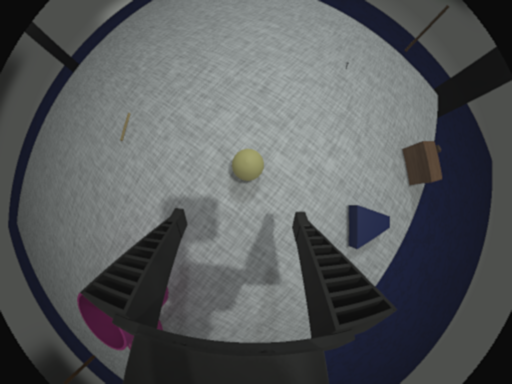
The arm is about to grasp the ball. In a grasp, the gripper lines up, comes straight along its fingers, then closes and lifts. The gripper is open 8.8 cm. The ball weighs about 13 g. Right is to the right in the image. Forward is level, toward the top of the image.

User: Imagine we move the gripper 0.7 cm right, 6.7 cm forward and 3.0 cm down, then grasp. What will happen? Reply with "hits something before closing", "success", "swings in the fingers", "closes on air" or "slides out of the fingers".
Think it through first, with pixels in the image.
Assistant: Open fingertips: (205, 148) and (291, 150)
Their height above the table: 3.2 cm
Way in: clear.
The fingers overlap it by 0.8 cm from their tips.
They meet a corner or a slope.
That's too steep for friction to hold.
Answer: slides out of the fingers

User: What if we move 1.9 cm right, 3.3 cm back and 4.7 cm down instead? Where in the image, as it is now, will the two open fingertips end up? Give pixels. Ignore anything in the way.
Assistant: (218, 244) and (299, 245)

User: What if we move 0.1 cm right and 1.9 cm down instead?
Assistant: (194, 215) and (289, 217)
